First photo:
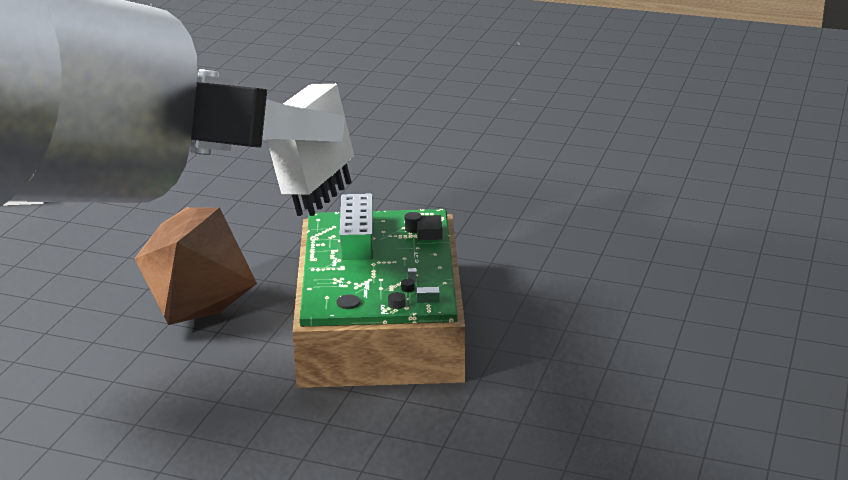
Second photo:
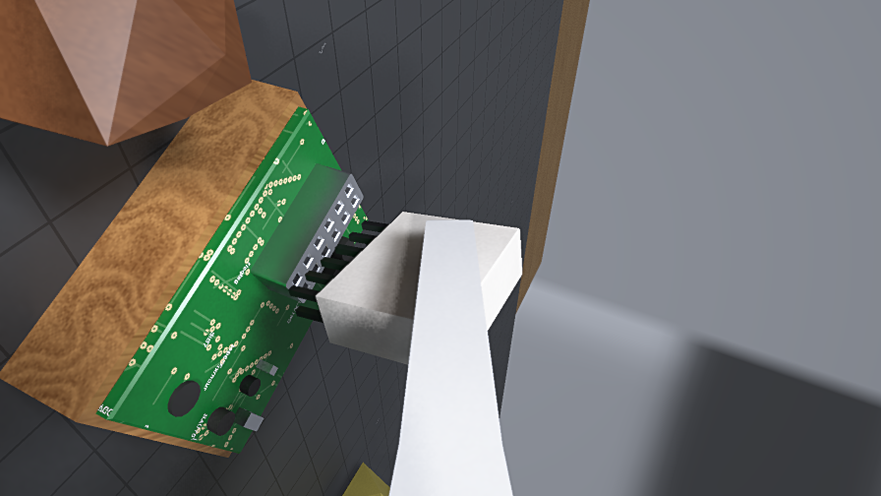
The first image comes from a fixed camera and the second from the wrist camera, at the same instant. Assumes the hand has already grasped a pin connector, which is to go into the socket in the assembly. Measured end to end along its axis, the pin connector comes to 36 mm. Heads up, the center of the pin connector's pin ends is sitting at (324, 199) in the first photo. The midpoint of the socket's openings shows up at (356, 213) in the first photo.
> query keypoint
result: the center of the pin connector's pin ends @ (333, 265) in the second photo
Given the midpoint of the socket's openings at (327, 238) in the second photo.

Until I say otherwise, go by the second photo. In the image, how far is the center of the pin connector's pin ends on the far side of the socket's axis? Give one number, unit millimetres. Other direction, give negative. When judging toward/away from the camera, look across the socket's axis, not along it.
-12.5
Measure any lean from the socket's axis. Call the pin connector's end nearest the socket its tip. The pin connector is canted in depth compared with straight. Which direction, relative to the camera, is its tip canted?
Away from the camera
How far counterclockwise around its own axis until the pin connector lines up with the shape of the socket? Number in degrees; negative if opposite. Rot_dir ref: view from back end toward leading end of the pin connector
28
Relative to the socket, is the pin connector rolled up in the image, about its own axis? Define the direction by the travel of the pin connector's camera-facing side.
yes
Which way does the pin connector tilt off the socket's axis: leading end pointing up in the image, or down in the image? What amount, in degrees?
down, 7°
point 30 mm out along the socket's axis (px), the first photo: (353, 136)
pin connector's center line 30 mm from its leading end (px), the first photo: (304, 118)
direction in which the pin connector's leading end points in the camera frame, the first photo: [0.20, 0.89, 0.40]
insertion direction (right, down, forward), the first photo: [0.01, 0.88, 0.47]
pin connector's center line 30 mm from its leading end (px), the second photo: (460, 291)
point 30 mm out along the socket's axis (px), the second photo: (440, 278)
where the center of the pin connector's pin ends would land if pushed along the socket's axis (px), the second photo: (292, 249)
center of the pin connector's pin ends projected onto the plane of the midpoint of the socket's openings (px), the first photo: (326, 225)
